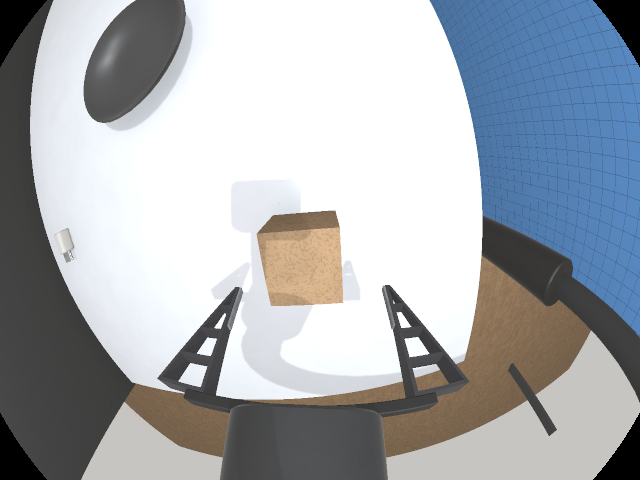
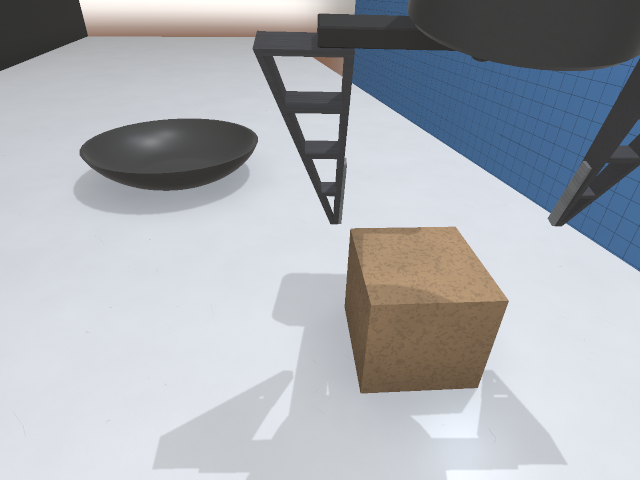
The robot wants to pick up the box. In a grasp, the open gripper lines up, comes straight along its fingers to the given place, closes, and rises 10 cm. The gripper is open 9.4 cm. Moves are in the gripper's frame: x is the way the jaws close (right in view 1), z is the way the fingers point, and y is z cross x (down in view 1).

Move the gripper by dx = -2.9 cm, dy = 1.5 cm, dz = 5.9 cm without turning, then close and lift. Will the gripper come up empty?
Yes

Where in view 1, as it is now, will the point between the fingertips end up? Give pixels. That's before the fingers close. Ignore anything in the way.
(282, 254)

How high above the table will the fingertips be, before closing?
1.8 cm
